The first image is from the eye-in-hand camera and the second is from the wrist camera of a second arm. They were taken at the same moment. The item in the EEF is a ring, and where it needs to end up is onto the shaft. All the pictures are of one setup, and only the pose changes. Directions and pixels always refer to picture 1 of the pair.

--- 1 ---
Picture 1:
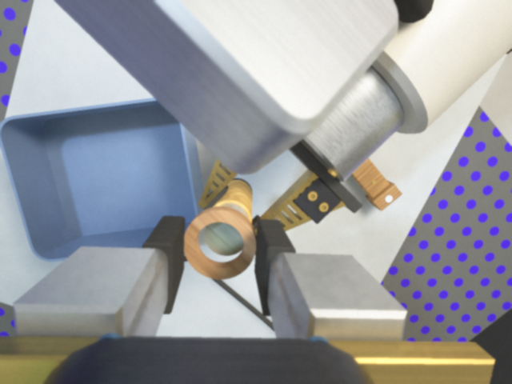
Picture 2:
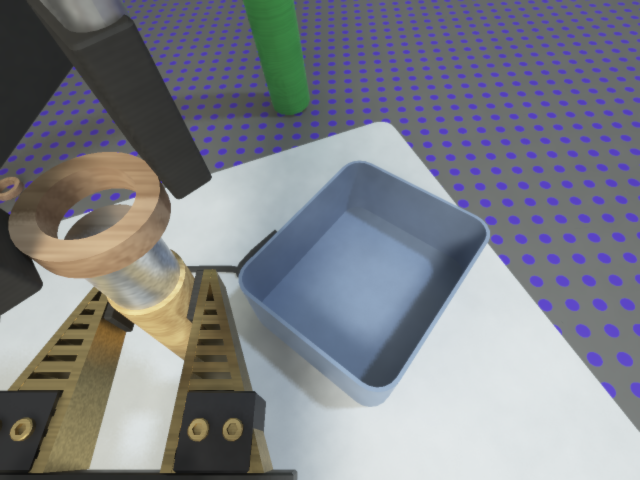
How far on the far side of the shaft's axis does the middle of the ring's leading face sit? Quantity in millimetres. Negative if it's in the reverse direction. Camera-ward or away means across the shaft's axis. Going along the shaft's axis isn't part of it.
1.8
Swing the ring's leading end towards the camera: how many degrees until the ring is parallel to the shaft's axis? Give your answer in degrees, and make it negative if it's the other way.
0
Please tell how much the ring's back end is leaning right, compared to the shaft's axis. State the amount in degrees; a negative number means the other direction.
-1
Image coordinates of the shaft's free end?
(226, 234)
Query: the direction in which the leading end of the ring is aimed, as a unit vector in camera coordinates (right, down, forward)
[0.03, -0.20, 0.98]
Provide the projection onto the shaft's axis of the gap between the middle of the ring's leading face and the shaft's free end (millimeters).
3.1

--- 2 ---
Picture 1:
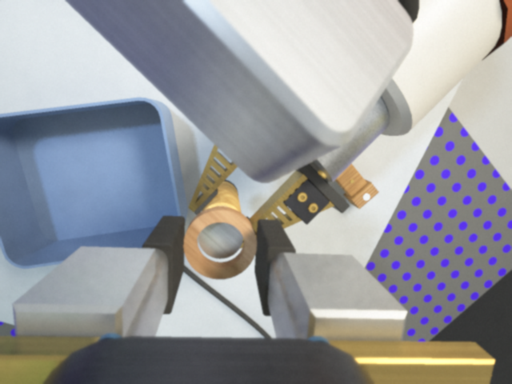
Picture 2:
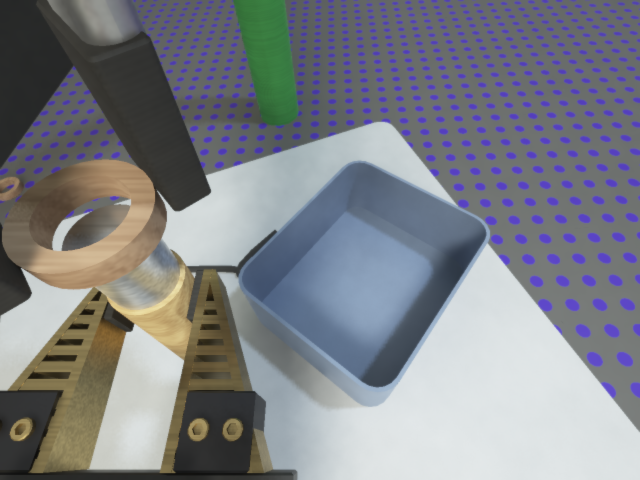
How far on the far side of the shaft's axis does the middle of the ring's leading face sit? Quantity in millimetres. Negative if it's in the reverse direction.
0.0
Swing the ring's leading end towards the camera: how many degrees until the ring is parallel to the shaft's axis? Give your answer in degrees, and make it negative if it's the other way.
0
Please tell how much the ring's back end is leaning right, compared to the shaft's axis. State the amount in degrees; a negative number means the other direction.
0
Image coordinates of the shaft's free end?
(220, 237)
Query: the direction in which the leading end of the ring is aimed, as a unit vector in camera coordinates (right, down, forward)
[-0.06, -0.21, 0.98]
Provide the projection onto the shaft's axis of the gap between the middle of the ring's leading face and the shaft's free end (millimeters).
2.8
